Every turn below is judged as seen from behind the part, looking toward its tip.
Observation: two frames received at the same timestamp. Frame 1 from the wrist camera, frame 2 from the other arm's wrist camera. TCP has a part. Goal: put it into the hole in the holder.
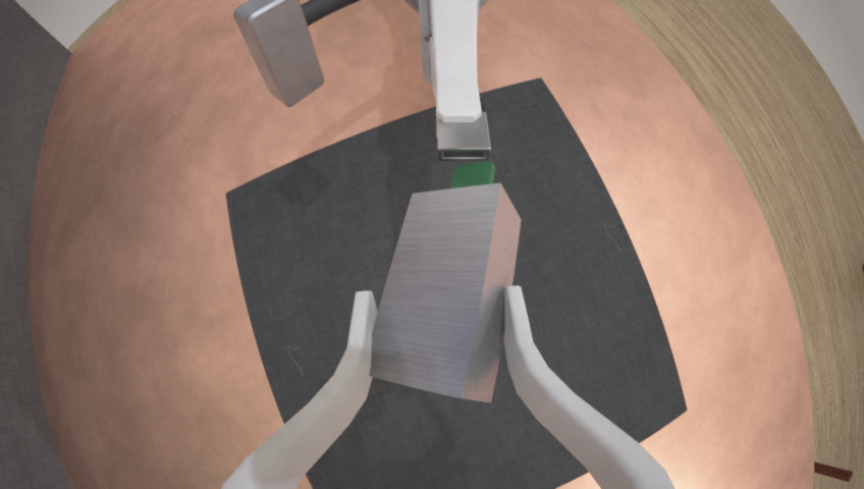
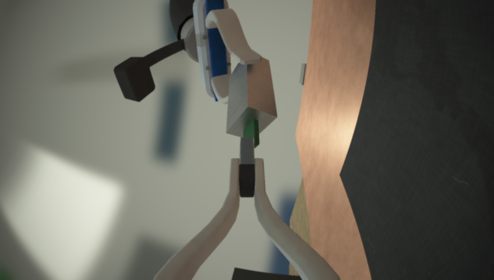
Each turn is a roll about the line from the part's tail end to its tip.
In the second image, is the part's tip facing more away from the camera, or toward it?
toward

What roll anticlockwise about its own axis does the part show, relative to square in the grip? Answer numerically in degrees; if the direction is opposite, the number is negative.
28
